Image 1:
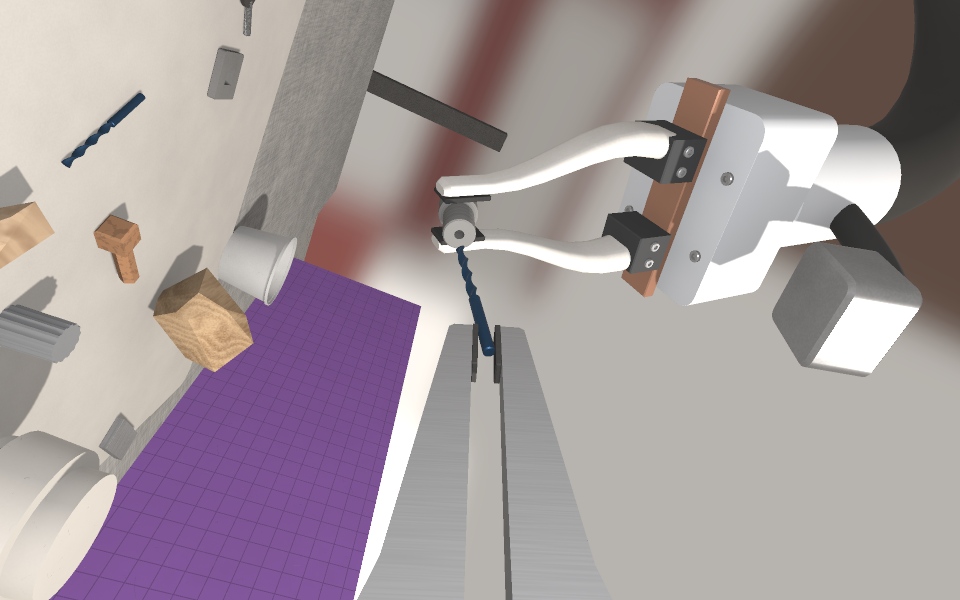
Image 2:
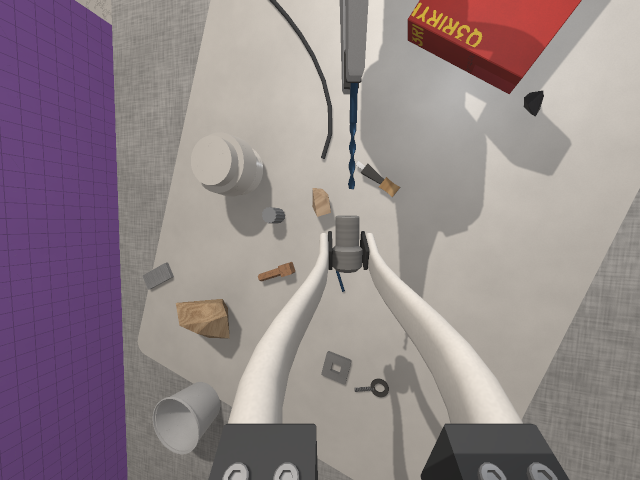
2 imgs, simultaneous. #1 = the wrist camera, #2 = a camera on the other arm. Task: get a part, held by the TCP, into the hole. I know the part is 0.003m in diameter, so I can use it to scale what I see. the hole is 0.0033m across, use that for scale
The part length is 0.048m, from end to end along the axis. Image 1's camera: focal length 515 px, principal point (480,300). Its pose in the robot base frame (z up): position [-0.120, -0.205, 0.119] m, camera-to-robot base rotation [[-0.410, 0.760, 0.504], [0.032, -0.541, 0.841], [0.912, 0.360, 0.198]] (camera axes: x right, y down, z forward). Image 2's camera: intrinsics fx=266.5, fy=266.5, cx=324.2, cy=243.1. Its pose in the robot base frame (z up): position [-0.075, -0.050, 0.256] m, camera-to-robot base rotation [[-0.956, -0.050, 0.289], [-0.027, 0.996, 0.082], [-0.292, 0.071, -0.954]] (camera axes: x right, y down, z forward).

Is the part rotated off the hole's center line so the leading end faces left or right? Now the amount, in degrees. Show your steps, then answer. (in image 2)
Leading end at (351,189)
30 mm back along its center line: (353,114)
If it were straight, that would be at (352,116)
The difference has a component of 0.6 px right
At about 2.42 px/mm, that's 0.6 / 2.42 = 0.2 mm
Its rear end leans asin(0.2 / 30) = 0° that way
So: 0°
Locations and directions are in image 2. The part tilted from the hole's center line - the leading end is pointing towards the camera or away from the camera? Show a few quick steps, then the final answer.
If it were straight, the part would be seen about 92° from end-on
It's seen about 85° from end-on
Its rear end leans 92 - 85 = 7° towards the camera, so its leading end points away from the camera
So: Away
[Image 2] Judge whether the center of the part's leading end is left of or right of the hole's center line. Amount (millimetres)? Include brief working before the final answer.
Leading end at (351,189), hole at (347,216)
Gap along the axis ≈ 11.9 mm
Pushed straight in, it lands at (351,216)
Its miss has a component of 3.5 px right
Scale that way ≈ 2.24 px/mm
Offset = 3.5 / 2.24 = 1.6 mm
So: 1.6 mm right
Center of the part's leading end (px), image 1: (460,248)
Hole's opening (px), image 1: (459,234)
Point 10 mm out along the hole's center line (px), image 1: (459,249)
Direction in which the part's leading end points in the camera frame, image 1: [-0.17, -0.58, 0.80]
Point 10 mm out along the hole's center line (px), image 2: (347,193)
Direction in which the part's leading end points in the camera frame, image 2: [0.00, 0.96, 0.29]
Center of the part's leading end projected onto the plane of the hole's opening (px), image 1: (459,230)
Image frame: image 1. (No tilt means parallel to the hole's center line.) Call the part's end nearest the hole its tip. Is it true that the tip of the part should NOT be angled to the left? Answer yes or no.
yes
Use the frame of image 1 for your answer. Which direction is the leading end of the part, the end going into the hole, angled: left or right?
left
